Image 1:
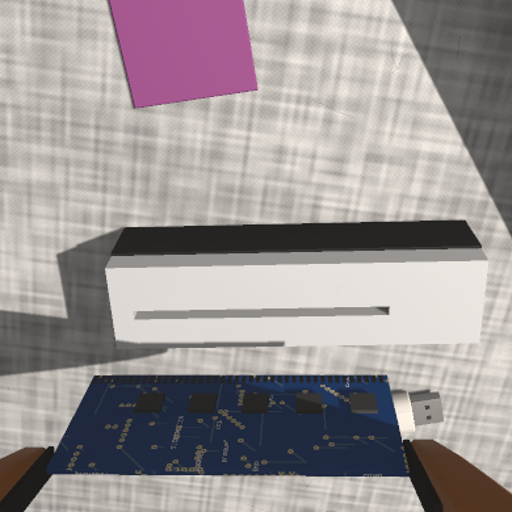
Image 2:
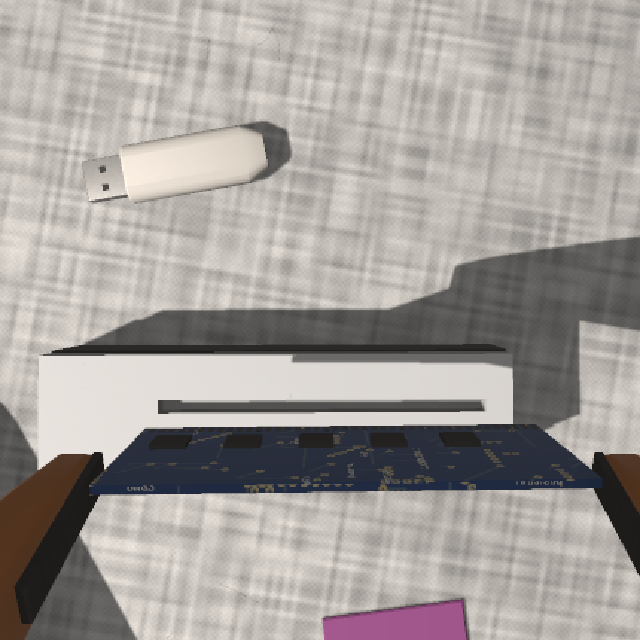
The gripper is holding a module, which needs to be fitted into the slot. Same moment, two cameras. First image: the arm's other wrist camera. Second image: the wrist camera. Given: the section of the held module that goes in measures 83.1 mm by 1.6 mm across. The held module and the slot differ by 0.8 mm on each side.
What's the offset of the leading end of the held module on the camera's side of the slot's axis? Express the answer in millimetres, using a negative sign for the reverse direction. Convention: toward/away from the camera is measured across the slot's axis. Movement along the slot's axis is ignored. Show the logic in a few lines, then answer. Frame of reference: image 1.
Leading end at x=239, y=376, slot at x=260, y=313
Gap along the axis ≈ 32.7 mm
Pushed straight in, it lands at x=245, y=313
Its miss has a component of 1.5 px farther from the camera
Scale that way ≈ 2.58 px/mm
Offset = 1.5 / 2.58 = 0.6 mm
So: -0.6
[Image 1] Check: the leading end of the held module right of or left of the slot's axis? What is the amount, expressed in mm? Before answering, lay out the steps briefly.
Leading end at x=239, y=376, slot at x=260, y=313
Gap along the axis ≈ 32.7 mm
Pushed straight in, it lands at x=245, y=313
Its miss has a component of 15.3 px left
Scale that way ≈ 3.02 px/mm
Offset = 15.3 / 3.02 = 5.1 mm
So: 5.1 mm left
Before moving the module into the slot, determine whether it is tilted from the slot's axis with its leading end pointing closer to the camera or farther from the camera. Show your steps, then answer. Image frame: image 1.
Leading end at x=239, y=376
30 mm back along its center line: x=228, y=451
If it were straight, that would be at x=231, y=457
The difference has a component of 6.0 px closer to the camera
At about 3.21 px/mm, that's 6.0 / 3.21 = 1.9 mm
Its rear end leans asin(1.9 / 30) = 4° that way, so its leading end points farther from the camera
So: Farther
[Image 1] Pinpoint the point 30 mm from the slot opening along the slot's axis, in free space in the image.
x=257, y=370
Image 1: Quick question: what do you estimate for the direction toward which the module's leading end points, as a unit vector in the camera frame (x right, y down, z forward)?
[0.04, -0.32, 0.95]
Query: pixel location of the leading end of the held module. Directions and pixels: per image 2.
x=342, y=429
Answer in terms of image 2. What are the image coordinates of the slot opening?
x=322, y=406
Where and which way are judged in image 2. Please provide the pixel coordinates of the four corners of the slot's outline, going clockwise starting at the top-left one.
x=159, y=400, x=484, y=399, x=484, y=411, x=159, y=413
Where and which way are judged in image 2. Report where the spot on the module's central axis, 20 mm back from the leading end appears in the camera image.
x=345, y=456
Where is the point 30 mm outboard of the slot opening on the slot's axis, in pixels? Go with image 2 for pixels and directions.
x=319, y=427
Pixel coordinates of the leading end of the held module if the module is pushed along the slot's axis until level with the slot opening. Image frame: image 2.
x=341, y=405
